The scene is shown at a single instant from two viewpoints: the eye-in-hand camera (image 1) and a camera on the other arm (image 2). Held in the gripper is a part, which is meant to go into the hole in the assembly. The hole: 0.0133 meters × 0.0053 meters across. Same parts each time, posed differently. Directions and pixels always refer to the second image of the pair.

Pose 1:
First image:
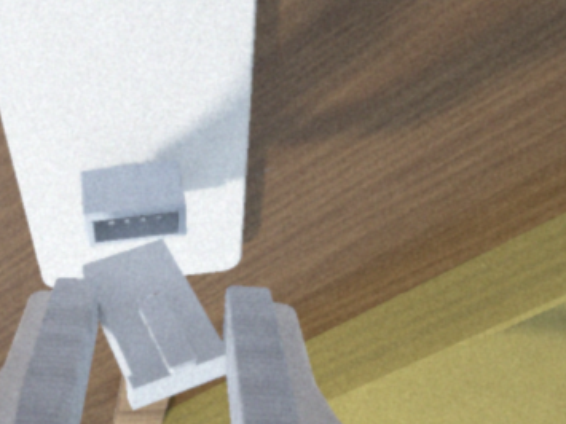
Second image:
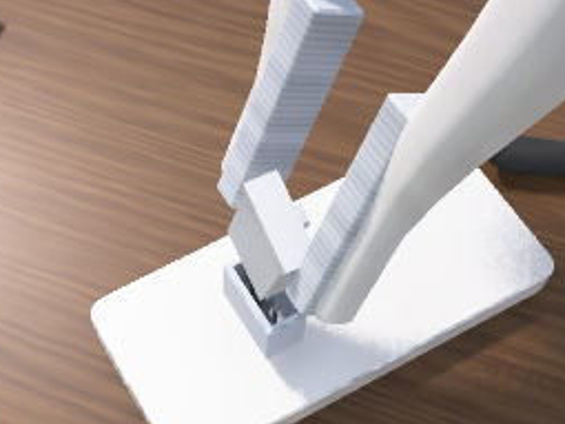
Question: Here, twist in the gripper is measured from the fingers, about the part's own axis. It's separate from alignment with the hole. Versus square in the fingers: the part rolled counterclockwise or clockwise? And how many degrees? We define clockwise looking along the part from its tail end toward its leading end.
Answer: 0°
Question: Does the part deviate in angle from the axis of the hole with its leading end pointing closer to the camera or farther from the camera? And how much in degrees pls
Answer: farther, 15°
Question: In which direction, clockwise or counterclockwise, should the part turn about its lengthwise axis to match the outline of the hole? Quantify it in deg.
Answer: counterclockwise, 4°

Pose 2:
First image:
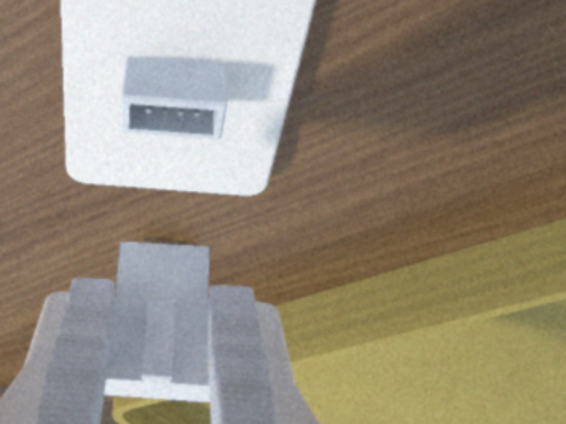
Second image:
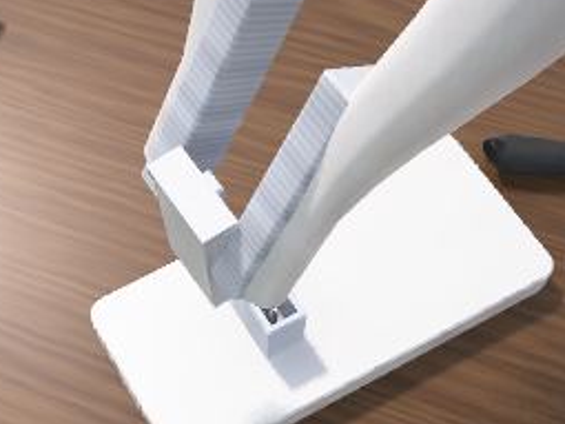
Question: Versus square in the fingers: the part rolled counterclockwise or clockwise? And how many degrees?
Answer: 0°
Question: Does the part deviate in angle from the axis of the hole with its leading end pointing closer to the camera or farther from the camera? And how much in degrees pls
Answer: farther, 2°
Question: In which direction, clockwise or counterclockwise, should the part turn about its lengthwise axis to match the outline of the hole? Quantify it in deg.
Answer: clockwise, 3°

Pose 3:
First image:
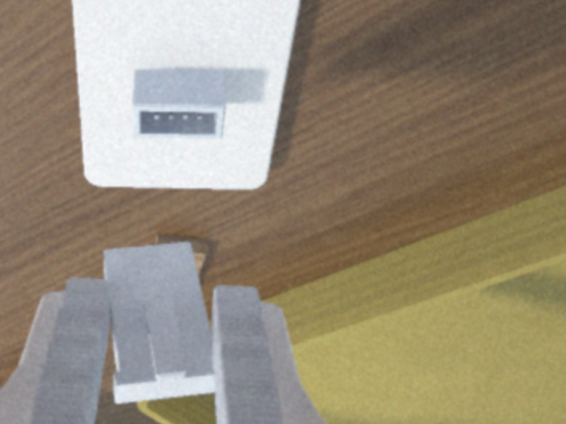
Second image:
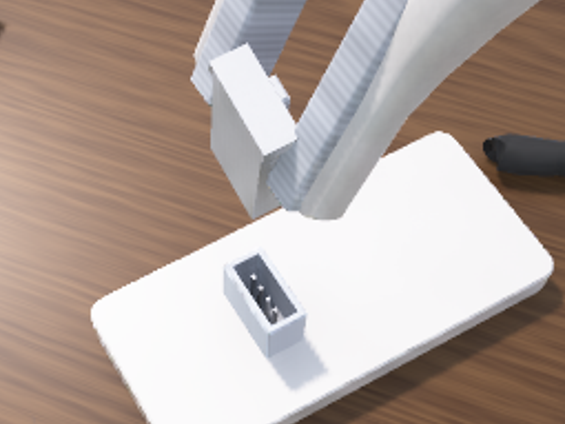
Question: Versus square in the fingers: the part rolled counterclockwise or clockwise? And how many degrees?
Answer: clockwise, 2°
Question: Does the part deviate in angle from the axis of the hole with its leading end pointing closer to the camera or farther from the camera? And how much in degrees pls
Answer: farther, 10°
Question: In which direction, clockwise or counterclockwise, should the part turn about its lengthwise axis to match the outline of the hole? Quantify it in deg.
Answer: counterclockwise, 1°

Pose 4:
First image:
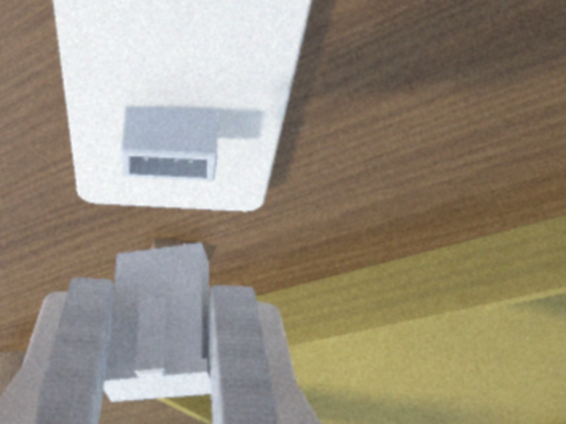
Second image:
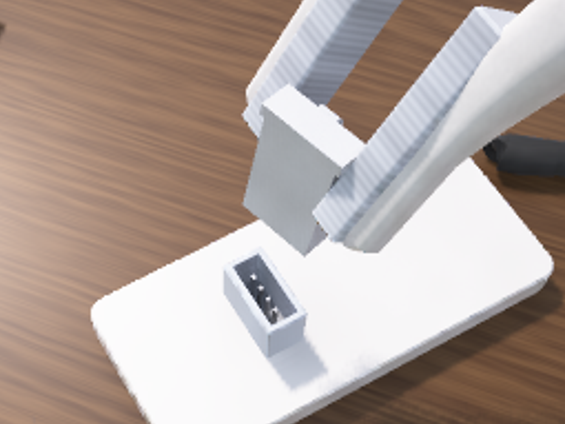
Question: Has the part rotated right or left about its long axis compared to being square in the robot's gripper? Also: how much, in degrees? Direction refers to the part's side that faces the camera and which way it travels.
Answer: right, 16°
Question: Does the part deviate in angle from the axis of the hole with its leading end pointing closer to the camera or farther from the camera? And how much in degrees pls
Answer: closer, 5°
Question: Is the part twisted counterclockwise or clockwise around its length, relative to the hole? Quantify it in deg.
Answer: counterclockwise, 16°

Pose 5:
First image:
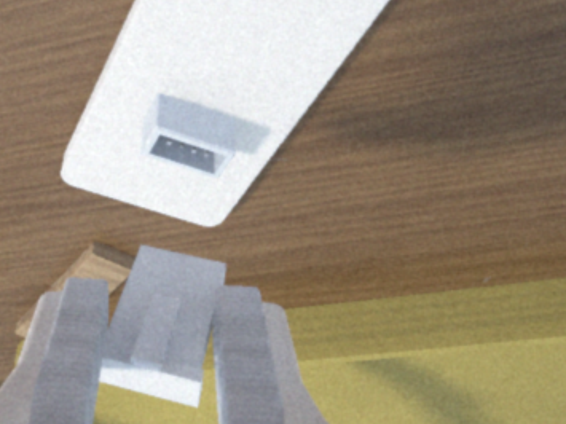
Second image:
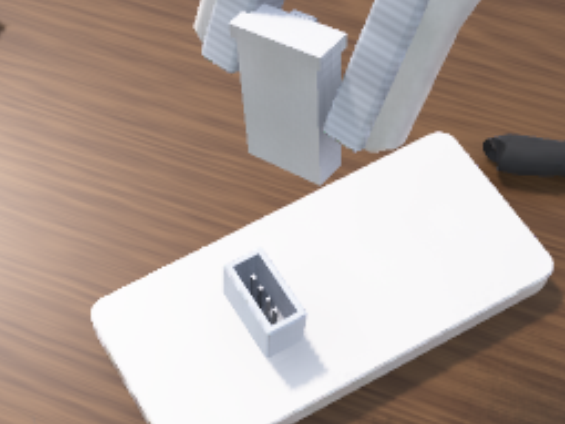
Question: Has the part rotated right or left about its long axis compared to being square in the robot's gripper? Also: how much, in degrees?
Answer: left, 1°
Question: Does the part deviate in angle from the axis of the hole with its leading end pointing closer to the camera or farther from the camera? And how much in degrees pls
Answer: closer, 12°
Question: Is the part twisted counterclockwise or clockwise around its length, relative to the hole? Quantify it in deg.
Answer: counterclockwise, 21°
